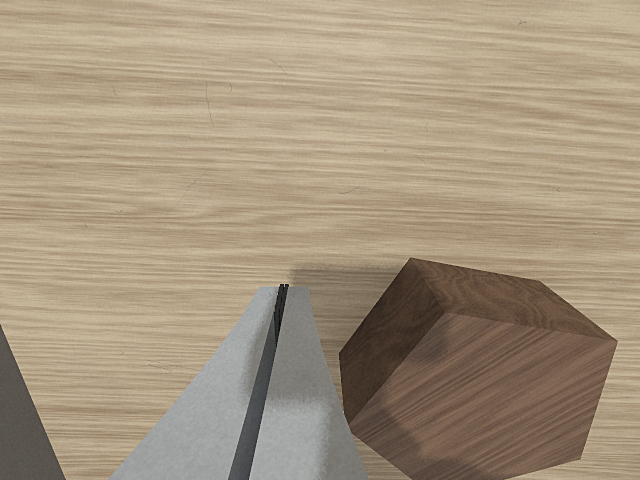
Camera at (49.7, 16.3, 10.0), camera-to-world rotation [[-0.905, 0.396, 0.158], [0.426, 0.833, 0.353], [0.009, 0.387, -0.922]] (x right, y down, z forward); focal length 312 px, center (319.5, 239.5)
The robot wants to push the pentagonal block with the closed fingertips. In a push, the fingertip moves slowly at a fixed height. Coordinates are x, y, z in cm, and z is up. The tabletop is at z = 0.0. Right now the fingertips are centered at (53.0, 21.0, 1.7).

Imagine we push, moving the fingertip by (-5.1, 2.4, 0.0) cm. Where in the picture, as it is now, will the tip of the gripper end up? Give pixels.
(463, 301)

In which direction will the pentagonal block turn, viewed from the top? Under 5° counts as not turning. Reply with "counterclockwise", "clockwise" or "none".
clockwise
